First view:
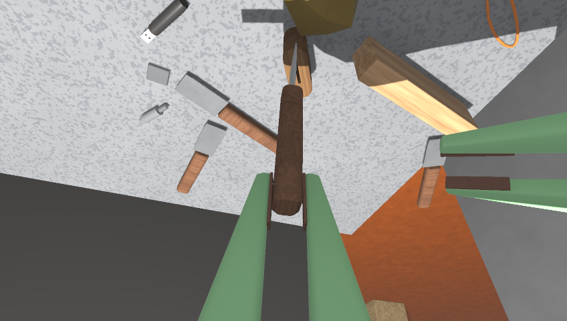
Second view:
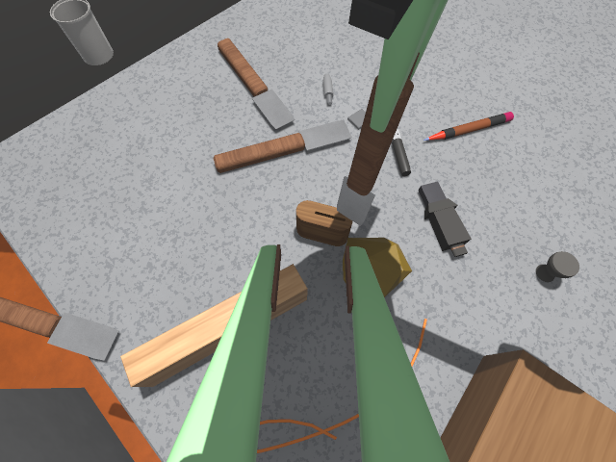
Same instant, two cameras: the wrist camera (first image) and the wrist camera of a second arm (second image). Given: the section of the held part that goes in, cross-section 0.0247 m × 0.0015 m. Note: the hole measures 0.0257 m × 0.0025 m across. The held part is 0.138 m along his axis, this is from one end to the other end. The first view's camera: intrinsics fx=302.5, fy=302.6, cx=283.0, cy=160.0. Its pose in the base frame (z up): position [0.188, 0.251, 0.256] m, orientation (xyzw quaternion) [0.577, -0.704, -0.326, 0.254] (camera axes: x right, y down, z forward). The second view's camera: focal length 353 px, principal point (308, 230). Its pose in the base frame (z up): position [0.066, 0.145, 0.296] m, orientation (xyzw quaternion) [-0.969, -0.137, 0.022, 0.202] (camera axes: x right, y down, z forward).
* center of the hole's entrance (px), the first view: (297, 70)
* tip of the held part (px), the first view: (293, 57)
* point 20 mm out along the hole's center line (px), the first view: (297, 84)
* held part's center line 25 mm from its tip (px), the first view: (292, 74)
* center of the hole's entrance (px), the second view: (330, 216)
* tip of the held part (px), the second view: (348, 217)
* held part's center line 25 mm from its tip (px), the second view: (353, 202)
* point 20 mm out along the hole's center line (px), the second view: (331, 204)
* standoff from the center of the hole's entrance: 0.51 cm
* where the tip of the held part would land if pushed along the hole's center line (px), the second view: (348, 220)
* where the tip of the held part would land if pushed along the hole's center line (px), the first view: (293, 53)
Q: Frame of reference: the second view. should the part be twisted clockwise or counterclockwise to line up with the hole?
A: counterclockwise
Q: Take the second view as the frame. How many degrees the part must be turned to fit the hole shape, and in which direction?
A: 20° counterclockwise
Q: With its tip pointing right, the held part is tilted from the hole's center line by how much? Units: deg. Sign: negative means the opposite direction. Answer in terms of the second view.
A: -2
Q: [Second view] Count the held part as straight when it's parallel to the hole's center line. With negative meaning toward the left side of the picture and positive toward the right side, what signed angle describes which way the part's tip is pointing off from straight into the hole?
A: -2°
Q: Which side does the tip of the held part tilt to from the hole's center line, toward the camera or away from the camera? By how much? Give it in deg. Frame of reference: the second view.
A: 1° toward
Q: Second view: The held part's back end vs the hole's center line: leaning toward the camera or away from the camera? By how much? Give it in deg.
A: 1° away
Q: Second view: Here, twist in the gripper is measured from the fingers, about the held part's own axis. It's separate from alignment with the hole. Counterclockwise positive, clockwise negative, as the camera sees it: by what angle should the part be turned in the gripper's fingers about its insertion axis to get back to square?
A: 8°
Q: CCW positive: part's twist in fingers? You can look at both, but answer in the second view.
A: -8°
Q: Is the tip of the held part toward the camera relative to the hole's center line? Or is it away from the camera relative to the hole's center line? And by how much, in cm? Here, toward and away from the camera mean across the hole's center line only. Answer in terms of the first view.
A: 1.48 cm toward
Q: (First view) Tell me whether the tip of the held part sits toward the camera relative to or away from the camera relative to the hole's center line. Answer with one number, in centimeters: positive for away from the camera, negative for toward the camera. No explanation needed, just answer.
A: -1.48
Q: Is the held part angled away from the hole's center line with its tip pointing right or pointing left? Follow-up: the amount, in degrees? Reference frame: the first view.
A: 1° right
